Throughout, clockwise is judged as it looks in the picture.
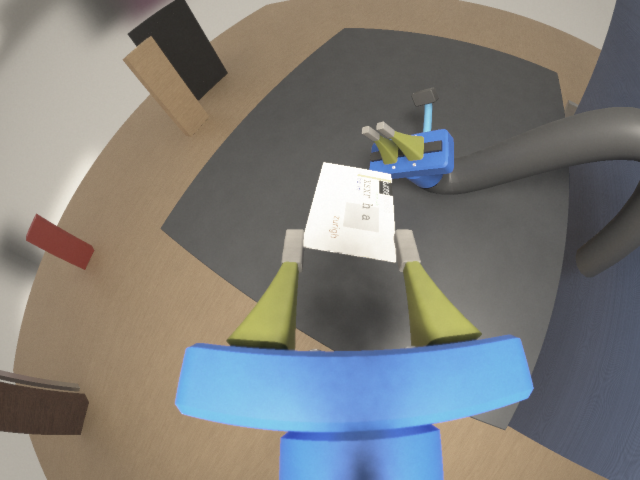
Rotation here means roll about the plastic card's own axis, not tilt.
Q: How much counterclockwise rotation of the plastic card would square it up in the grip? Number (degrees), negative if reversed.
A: 6
